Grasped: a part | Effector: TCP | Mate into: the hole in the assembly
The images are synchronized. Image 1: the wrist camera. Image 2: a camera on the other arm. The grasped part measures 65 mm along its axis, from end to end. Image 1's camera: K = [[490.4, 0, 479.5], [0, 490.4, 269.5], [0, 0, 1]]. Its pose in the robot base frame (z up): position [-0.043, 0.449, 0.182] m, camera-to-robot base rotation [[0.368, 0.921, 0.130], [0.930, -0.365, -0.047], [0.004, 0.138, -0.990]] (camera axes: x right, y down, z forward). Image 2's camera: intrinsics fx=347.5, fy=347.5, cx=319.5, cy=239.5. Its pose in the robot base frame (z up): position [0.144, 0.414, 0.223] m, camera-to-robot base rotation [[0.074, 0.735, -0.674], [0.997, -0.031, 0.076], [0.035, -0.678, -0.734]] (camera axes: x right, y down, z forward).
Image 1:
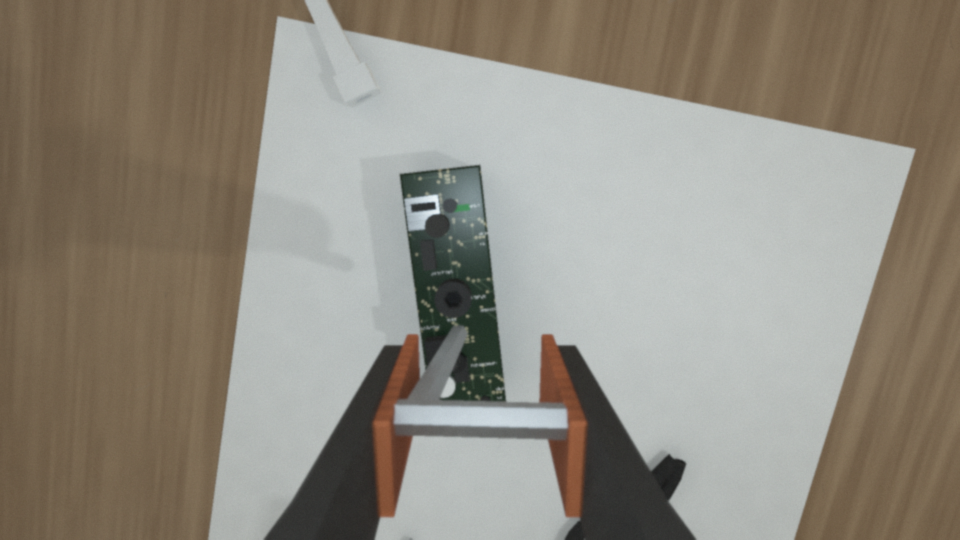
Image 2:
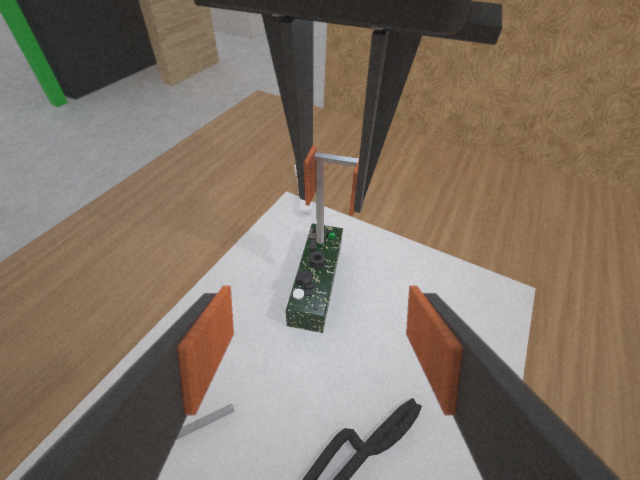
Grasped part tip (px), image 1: (458, 333)
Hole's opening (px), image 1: (452, 300)
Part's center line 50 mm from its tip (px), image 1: (428, 390)
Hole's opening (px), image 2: (317, 257)
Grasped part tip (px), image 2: (320, 241)
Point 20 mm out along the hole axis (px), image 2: (318, 238)
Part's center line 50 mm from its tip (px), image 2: (319, 176)
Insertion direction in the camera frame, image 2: [-0.04, 0.68, 0.73]
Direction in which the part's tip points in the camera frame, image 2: [0.01, 0.74, 0.67]
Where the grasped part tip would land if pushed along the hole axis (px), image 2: (319, 262)
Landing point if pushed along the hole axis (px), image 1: (461, 314)
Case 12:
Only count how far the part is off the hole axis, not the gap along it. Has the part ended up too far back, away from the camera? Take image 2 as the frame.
No
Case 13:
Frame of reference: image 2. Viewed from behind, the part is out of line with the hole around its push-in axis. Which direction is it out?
Clockwise
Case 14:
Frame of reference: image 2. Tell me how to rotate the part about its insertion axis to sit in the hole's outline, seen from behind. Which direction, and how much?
Counterclockwise, 6 degrees
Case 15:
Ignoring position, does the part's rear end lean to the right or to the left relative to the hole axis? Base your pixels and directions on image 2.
Left
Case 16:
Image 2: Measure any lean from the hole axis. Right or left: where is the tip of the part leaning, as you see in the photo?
right
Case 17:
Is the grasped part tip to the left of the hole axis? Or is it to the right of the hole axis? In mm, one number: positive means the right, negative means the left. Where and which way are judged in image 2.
1
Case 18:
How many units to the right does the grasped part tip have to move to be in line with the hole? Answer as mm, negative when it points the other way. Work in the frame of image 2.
-1
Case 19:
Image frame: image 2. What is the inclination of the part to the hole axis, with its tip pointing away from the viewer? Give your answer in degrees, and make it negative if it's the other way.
-5
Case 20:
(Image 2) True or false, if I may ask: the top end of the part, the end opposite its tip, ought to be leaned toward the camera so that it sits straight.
True
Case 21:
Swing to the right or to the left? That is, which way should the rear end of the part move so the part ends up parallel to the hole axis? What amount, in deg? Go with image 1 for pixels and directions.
Right, 4 degrees
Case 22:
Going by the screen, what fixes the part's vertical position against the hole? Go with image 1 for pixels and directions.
Bring it higher
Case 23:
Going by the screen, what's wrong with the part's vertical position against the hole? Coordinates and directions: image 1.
It's low
